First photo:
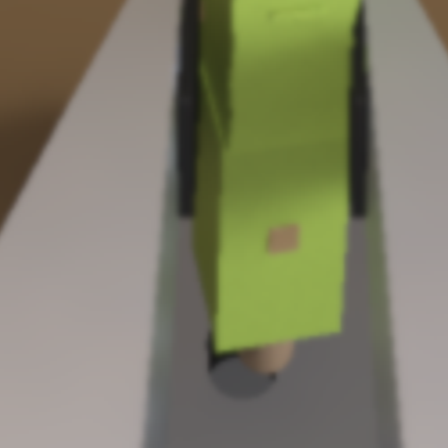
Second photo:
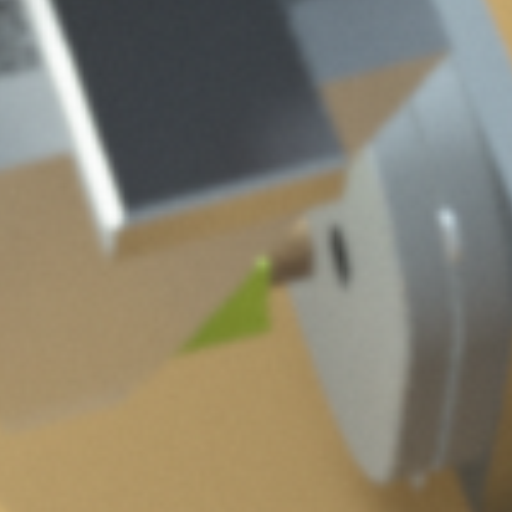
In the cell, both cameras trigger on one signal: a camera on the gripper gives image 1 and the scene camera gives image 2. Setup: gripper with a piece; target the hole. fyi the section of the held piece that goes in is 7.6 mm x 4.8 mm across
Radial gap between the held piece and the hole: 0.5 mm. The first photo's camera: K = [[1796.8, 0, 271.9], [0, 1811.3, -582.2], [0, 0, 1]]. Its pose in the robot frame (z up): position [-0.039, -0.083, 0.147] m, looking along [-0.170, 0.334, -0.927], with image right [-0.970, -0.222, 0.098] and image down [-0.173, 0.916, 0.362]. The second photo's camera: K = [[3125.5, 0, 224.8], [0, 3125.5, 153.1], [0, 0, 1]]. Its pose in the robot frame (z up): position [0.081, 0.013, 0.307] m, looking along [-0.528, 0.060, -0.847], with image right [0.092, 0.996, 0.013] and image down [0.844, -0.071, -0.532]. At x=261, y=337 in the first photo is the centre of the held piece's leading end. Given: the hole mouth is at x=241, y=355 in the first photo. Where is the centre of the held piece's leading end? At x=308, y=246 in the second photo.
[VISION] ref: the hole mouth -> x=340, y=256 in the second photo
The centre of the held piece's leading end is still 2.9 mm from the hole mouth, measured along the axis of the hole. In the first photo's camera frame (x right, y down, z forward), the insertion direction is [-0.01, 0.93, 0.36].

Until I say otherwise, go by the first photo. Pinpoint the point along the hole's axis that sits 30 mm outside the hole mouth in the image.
x=243, y=75
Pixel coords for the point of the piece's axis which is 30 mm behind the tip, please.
x=273, y=48
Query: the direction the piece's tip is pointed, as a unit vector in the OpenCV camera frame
[-0.03, 0.94, 0.35]
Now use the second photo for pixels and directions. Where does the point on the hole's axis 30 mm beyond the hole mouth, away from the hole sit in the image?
x=55, y=332
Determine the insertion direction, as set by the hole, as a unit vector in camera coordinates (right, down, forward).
[0.95, -0.25, 0.17]
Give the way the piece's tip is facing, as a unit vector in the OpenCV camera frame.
[0.96, -0.24, 0.15]
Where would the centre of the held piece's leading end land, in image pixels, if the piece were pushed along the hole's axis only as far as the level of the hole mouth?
x=335, y=238
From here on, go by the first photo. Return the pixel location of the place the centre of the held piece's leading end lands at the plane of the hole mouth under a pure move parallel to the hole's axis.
x=261, y=363
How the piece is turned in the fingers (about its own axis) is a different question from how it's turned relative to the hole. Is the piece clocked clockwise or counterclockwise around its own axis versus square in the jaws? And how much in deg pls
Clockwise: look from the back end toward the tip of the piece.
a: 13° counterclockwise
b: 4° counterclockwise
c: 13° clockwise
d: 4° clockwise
a
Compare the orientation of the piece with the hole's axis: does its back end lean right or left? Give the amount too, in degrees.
Right, 1°
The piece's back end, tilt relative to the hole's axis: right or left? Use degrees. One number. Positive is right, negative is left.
1
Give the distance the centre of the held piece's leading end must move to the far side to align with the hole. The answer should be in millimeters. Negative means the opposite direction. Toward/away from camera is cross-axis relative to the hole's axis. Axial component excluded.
0.8
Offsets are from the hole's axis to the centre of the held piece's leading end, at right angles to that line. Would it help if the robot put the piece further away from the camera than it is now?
Yes
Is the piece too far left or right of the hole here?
right
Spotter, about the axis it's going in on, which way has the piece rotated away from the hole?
Counterclockwise
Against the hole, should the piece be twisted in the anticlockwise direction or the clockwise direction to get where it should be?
clockwise
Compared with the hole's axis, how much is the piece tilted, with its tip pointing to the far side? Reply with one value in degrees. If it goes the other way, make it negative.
-1
